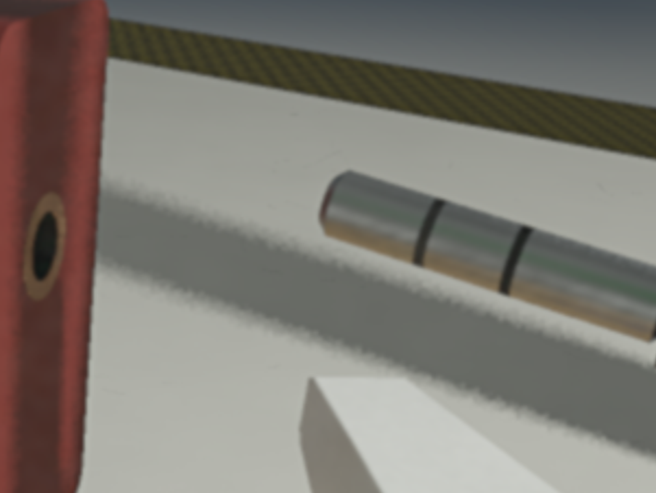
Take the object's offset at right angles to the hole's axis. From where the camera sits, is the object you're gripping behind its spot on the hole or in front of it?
In front
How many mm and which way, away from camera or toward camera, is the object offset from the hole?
2 mm toward the camera.
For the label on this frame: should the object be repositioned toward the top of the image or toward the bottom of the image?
Bottom
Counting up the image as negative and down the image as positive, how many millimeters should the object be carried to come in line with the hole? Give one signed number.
+8 mm
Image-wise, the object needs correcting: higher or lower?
Lower
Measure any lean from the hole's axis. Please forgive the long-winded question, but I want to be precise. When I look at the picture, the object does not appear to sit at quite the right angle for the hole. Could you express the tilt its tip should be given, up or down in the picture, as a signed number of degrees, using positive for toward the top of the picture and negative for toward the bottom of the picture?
-11°
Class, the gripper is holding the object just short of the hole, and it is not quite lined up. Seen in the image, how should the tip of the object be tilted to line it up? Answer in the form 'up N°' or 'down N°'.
down 11°
